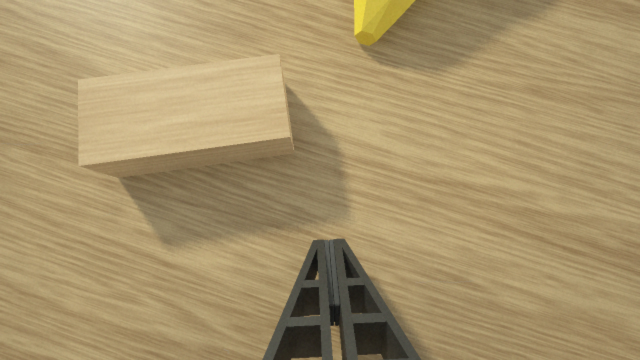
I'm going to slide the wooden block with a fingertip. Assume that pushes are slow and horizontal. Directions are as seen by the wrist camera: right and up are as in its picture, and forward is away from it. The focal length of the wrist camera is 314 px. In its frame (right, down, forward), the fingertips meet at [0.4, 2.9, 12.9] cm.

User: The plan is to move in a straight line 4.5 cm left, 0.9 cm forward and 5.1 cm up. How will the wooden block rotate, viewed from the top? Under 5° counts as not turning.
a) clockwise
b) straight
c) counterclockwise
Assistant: c

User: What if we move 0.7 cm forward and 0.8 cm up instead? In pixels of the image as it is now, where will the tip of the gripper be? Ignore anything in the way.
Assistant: [328, 227]

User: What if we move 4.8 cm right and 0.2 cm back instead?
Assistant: [447, 251]

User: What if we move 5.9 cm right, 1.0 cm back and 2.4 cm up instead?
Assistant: [484, 192]

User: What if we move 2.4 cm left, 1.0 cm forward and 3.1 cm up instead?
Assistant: [274, 174]
